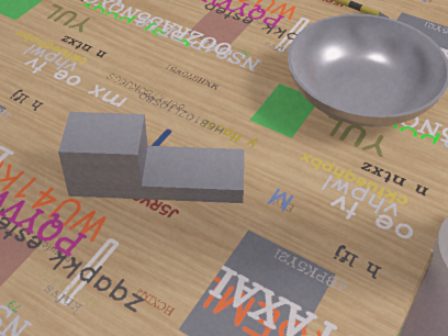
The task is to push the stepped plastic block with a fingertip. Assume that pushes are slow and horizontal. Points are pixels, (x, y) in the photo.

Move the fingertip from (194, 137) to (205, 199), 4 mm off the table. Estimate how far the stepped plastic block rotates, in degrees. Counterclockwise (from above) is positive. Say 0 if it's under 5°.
-35
